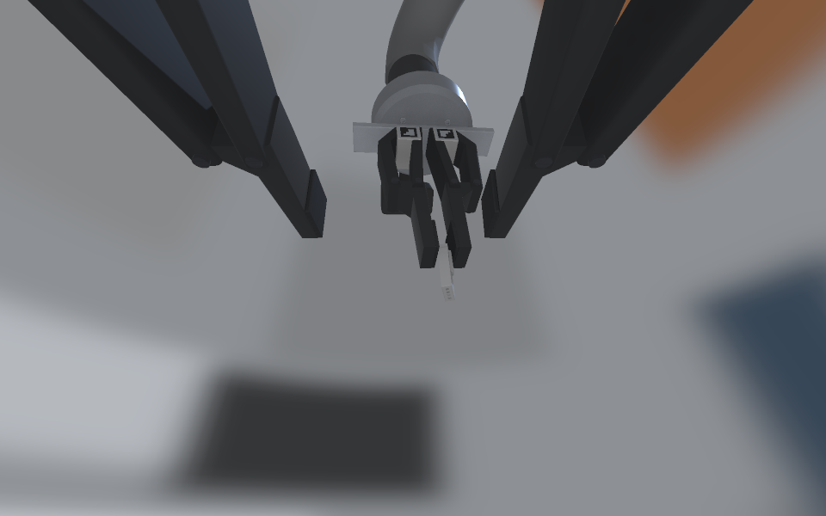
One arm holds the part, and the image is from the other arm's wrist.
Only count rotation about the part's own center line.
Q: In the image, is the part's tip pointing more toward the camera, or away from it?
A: Toward
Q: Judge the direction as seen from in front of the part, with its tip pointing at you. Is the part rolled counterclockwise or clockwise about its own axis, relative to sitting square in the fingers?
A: Counterclockwise
